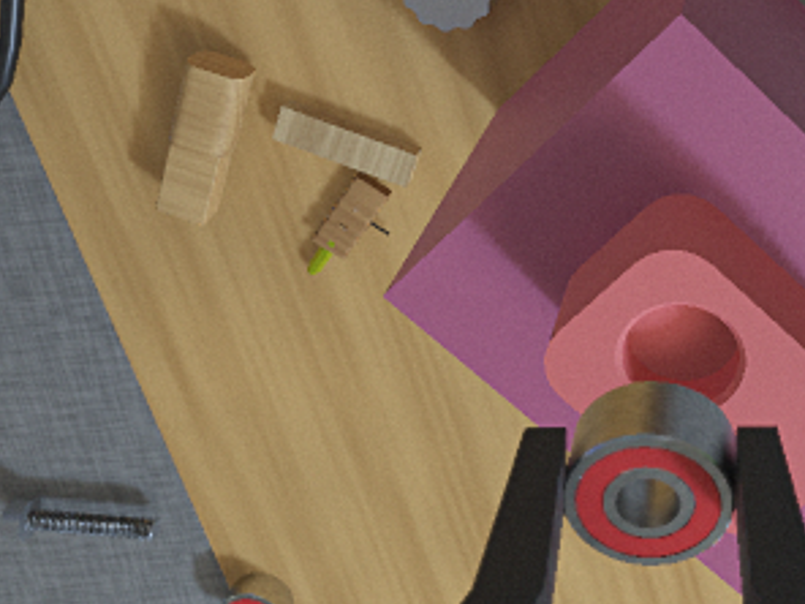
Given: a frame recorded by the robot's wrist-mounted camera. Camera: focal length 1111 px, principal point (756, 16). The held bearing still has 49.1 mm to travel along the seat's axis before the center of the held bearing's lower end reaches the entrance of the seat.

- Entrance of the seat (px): (680, 360)
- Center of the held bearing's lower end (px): (654, 446)
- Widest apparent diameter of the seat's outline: 118 px
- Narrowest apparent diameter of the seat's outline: 102 px
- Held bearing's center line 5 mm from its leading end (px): (651, 478)
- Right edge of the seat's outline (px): (738, 367)
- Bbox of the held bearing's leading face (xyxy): [573, 381, 735, 507]
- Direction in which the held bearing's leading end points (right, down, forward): [0.00, -0.38, 0.92]
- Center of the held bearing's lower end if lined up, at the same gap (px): (653, 591)
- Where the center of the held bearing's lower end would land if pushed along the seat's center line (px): (682, 245)
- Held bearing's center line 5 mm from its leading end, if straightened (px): (651, 475)
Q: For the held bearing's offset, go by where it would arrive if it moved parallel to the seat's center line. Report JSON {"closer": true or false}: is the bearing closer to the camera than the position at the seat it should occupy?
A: {"closer": true}
